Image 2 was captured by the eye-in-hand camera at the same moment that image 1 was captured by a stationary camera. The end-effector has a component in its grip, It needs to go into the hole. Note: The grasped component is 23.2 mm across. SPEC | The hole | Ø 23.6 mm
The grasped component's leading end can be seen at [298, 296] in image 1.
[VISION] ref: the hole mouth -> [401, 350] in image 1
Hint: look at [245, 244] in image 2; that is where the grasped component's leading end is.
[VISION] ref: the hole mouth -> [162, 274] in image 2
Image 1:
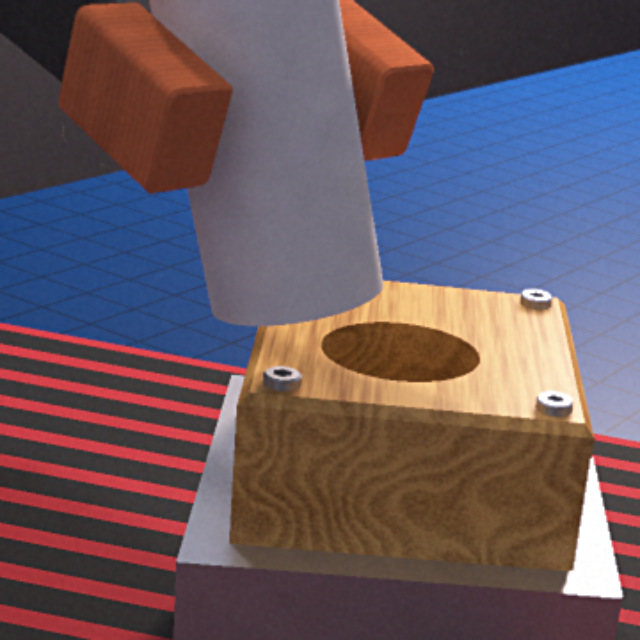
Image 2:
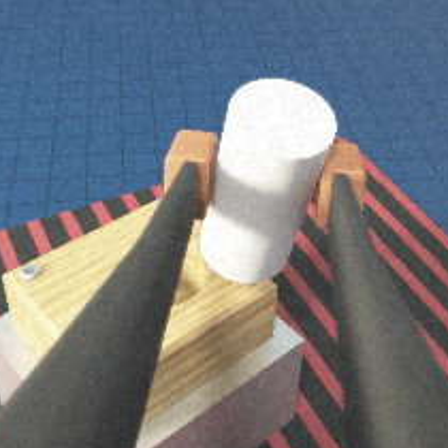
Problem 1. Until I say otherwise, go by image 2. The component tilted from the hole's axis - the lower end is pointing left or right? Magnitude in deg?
7° left

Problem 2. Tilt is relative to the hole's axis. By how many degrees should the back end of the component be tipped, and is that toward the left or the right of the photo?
7°, toward the left.

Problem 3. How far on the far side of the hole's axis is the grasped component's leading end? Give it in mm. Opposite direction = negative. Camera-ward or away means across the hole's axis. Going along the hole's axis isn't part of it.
-1.7

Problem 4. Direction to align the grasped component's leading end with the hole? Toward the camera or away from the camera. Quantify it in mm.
1.7 mm away

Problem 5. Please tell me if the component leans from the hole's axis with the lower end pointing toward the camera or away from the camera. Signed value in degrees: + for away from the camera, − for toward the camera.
12

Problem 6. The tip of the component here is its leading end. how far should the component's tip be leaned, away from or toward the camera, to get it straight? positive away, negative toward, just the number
-12°
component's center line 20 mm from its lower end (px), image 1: [271, 150]
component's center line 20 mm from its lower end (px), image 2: [259, 196]
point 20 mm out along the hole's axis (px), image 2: [160, 217]
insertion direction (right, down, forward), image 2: [-0.05, 0.80, 0.59]
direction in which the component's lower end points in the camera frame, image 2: [-0.18, 0.66, 0.73]
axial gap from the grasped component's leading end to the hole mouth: 12.5 mm
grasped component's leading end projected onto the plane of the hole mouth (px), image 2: [243, 278]
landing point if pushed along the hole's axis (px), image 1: [292, 382]

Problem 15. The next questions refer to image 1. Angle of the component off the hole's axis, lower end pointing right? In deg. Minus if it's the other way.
14

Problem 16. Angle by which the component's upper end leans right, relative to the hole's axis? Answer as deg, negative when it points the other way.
-14
